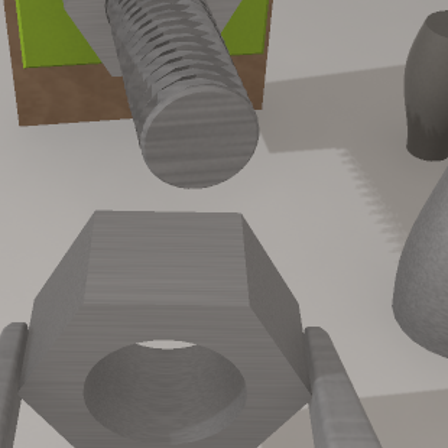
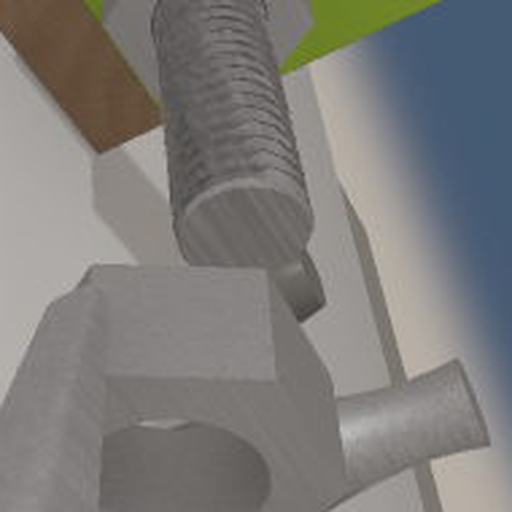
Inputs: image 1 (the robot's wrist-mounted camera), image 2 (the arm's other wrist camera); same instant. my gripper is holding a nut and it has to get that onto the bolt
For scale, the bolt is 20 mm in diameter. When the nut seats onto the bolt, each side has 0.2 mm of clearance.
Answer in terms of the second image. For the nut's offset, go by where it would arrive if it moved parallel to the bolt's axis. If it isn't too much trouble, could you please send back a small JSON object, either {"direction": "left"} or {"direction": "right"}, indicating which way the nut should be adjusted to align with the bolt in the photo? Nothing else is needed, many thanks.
{"direction": "right"}
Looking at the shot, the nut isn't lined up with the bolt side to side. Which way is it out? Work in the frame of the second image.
Left
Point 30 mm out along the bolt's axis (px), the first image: (243,267)
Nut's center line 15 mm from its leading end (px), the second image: (173,470)
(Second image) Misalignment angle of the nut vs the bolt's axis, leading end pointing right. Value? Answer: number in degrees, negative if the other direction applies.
+3.8
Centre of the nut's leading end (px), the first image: (166,299)
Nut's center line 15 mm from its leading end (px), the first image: (165,383)
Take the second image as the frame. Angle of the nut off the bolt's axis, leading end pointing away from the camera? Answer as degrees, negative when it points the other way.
+8.8
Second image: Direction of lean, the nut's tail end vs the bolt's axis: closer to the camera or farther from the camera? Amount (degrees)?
Closer, 8.8°
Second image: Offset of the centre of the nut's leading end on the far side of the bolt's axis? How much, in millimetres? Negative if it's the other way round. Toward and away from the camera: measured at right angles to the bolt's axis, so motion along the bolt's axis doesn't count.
-6
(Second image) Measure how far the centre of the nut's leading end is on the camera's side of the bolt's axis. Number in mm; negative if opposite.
+6
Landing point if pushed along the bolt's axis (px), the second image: (160,215)
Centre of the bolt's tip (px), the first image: (201,142)
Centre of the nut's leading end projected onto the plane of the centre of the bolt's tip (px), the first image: (141,188)
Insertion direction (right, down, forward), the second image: [-0.08, -0.77, 0.64]
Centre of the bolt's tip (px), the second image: (244,235)
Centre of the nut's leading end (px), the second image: (175,371)
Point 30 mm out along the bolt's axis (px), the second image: (274,412)
